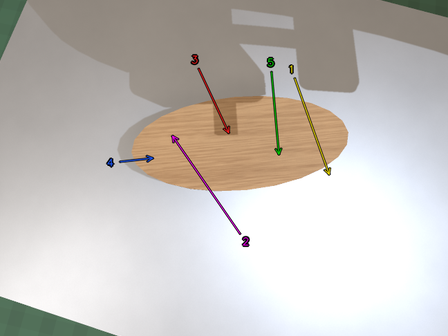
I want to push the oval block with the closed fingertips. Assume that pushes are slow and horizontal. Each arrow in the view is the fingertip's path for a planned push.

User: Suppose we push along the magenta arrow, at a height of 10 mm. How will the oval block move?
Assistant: It slides, and turns clockwise by about 35° (seen from above).
